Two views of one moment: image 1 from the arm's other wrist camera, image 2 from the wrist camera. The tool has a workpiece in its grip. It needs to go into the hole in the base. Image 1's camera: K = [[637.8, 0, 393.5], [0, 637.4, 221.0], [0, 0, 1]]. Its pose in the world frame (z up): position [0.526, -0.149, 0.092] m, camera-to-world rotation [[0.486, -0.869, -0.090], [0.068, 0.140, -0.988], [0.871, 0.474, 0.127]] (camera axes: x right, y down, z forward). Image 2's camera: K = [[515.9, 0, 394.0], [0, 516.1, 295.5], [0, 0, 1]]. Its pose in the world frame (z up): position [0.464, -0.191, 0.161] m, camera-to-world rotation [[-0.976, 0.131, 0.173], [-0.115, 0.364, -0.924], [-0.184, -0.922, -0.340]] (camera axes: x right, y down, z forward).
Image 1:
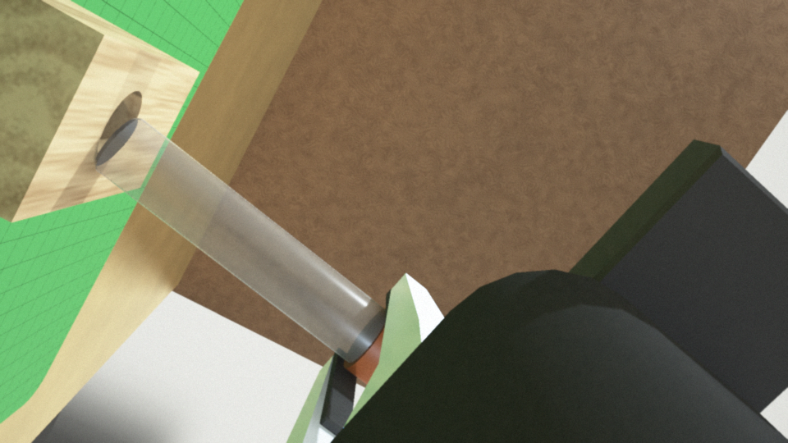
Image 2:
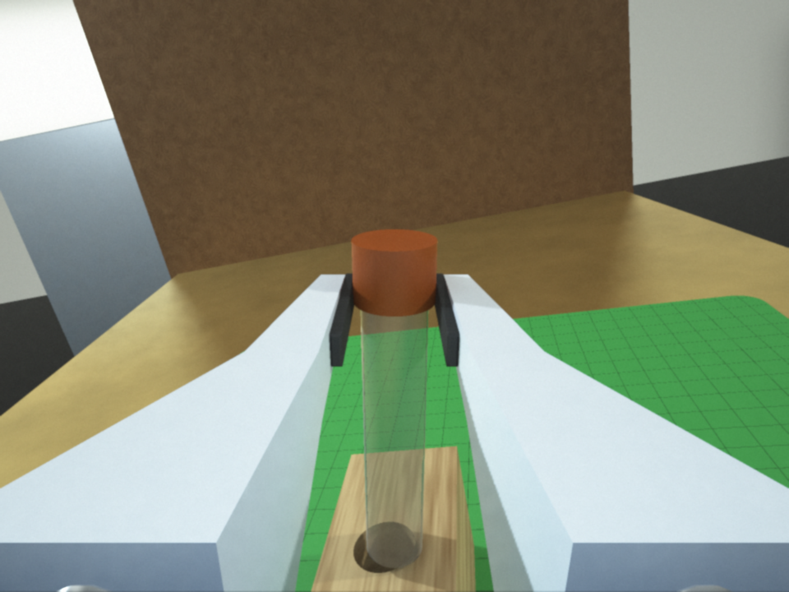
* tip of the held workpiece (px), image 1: (116, 142)
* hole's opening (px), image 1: (120, 125)
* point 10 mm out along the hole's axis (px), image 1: (160, 146)
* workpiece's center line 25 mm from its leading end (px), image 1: (206, 211)
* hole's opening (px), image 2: (384, 545)
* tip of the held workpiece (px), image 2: (394, 546)
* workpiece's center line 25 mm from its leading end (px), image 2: (394, 474)
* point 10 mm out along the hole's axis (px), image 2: (377, 518)
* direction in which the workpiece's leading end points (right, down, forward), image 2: [0.00, 0.93, 0.36]
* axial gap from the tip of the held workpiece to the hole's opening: 1.4 mm
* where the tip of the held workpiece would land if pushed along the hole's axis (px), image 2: (395, 550)
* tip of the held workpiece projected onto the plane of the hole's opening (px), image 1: (110, 139)

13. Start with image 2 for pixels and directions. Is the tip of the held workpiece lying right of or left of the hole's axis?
right

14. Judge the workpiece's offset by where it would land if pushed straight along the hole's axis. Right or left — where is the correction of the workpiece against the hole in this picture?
Left

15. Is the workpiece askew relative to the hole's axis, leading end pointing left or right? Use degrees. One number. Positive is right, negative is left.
-10

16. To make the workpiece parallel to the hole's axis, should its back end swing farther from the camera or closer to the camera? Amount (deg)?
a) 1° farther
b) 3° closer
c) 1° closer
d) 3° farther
d

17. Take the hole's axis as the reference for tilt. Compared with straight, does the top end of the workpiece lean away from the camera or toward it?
toward

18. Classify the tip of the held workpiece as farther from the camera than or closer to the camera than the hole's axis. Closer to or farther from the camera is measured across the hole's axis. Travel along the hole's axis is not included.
closer

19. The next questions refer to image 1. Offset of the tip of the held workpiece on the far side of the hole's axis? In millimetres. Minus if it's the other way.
-1.2
